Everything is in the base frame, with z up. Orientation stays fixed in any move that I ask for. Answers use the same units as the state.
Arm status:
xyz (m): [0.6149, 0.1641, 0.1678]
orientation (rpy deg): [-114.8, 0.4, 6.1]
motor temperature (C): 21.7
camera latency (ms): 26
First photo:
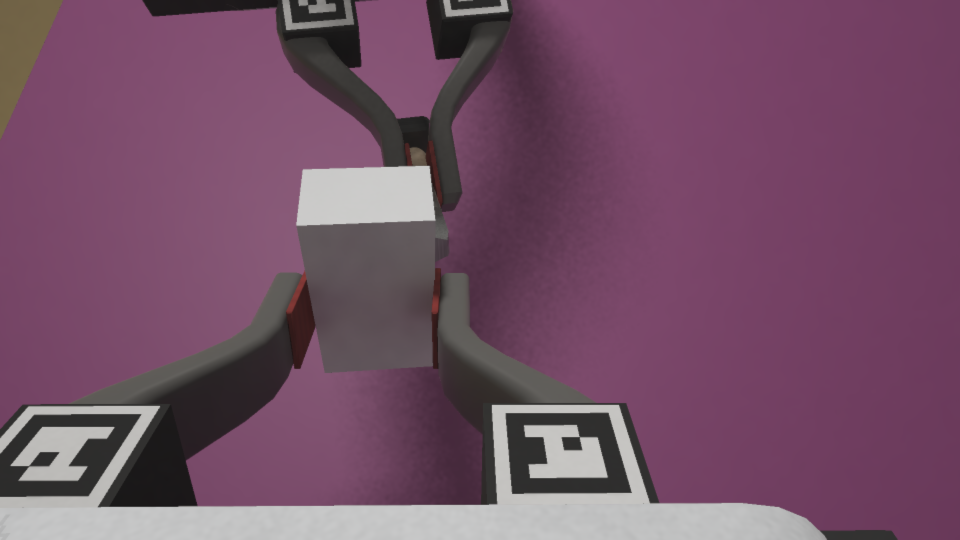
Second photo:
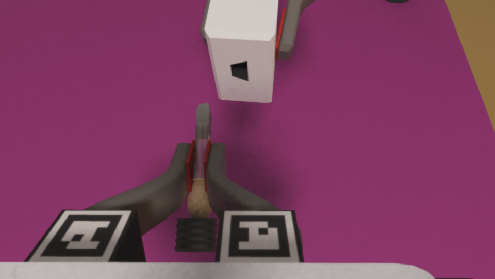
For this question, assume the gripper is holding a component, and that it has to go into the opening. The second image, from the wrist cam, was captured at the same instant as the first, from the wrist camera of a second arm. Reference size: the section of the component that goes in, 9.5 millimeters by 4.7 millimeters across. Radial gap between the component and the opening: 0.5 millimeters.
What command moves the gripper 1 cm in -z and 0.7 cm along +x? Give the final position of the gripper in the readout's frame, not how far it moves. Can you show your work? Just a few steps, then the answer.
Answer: Now at [0.6149, 0.1641, 0.1678]
Move by [0.0070, 0.0000, -0.0100]
x: 0.6149 + 0.0070 = 0.6219
y: 0.1641 + 0.0000 = 0.1641
z: 0.1678 - 0.0100 = 0.1578
=> [0.6219, 0.1641, 0.1578]
